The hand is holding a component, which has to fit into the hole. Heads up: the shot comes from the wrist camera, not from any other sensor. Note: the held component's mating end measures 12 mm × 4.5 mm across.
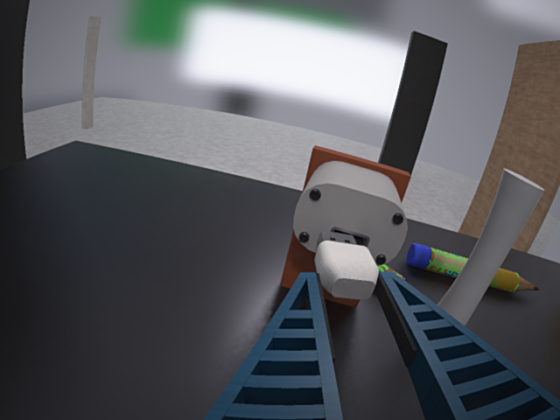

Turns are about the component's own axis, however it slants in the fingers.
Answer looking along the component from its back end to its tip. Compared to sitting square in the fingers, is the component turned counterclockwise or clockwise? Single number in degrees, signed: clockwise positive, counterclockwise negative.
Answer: 9
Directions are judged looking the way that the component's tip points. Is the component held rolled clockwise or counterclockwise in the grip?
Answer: clockwise
